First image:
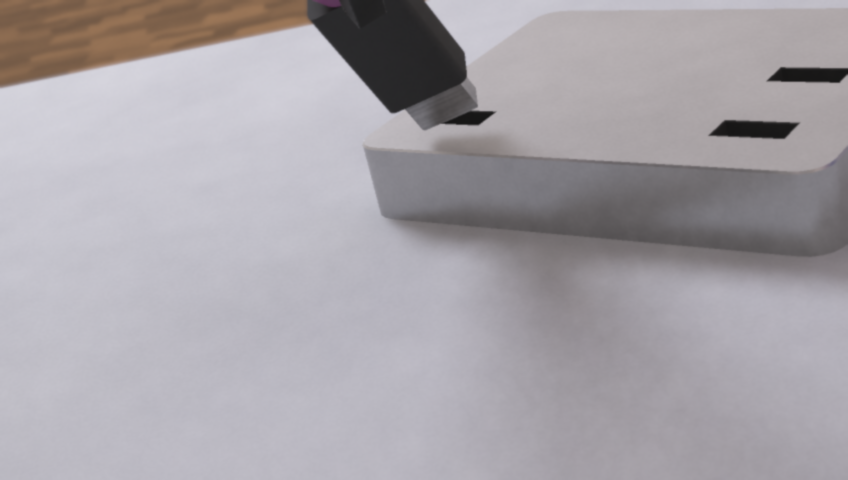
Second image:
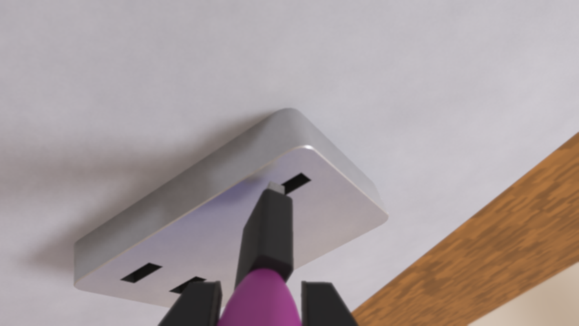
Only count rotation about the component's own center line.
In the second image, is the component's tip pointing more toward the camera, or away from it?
away
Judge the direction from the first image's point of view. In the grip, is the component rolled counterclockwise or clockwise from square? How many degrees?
25° clockwise
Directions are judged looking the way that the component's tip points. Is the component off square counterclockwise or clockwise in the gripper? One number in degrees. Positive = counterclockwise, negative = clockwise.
-25
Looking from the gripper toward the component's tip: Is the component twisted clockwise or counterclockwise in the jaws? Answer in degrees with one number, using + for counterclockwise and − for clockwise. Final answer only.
-25
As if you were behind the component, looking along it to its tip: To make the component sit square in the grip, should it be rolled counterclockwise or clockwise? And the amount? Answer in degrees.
25° counterclockwise
